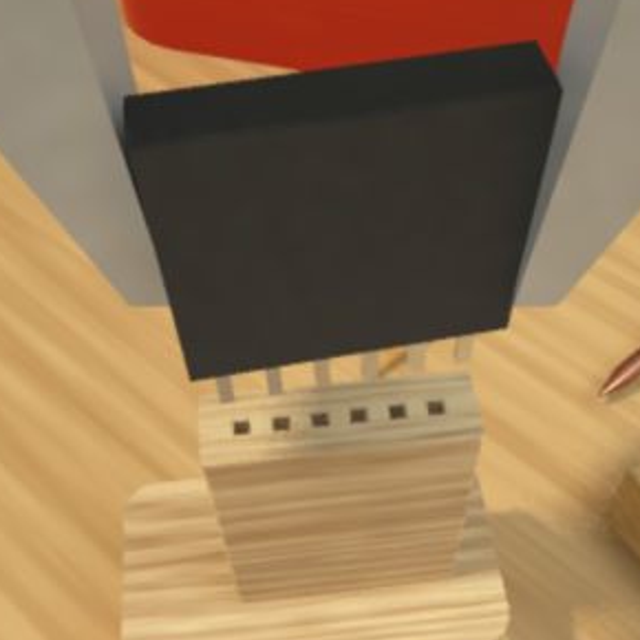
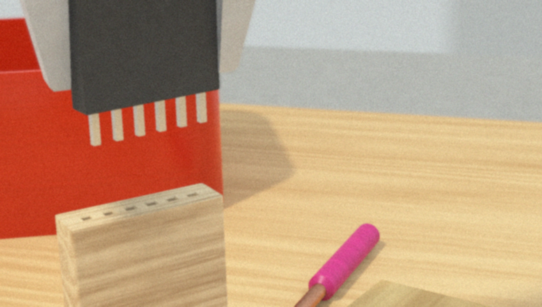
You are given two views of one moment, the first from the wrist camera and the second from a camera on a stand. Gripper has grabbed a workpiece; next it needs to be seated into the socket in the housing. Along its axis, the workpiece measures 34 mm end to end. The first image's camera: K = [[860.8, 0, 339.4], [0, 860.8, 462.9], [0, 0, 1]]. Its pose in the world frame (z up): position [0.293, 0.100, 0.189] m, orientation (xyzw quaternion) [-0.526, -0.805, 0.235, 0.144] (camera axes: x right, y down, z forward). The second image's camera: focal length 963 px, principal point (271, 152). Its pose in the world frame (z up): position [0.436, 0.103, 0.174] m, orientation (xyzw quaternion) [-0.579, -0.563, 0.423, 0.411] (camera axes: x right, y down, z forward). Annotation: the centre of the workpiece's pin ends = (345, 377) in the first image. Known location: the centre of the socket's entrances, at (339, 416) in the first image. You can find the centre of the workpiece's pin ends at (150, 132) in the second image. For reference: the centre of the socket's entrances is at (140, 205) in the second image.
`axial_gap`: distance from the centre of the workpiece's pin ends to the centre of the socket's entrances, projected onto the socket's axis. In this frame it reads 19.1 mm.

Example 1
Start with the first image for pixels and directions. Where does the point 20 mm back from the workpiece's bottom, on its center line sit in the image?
(344, 237)
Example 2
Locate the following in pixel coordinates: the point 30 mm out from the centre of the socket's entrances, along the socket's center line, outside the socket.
(334, 245)
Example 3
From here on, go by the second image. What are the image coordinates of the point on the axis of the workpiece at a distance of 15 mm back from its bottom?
(146, 62)
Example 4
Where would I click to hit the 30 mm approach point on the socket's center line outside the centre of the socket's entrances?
(131, 74)
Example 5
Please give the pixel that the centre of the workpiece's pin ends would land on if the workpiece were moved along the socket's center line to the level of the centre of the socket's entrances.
(156, 216)
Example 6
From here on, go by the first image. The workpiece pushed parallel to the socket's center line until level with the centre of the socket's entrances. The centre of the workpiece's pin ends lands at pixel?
(347, 471)
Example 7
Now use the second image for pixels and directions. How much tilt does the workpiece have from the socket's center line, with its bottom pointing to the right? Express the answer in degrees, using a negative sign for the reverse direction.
0
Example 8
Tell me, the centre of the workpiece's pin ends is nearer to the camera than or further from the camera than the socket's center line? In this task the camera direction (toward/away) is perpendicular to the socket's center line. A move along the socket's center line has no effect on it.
nearer
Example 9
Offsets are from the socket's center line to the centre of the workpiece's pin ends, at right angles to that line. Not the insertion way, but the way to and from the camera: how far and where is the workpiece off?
7.7 mm too close to the camera
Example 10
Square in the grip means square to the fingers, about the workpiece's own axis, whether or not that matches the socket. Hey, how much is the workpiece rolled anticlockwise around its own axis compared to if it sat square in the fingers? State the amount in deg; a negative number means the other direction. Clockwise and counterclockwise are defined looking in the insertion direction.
11
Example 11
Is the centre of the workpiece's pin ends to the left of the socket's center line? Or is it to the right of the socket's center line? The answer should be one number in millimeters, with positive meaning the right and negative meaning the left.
3.3
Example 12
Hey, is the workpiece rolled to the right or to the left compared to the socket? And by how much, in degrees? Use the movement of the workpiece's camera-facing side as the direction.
5 deg right
